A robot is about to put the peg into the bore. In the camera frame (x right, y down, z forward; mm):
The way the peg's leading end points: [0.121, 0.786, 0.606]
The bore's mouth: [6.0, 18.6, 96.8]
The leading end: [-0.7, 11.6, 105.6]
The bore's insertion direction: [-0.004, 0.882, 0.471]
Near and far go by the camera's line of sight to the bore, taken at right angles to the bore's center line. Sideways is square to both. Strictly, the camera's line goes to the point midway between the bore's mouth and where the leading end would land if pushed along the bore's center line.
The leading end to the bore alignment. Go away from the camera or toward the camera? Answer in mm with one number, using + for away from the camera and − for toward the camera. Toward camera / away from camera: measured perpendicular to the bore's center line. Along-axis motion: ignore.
-10.8
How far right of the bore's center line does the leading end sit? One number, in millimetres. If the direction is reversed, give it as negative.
-7.1
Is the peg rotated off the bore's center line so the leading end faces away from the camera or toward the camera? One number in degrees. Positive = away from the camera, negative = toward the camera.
10
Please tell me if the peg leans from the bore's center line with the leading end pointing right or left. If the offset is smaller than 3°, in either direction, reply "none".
Right
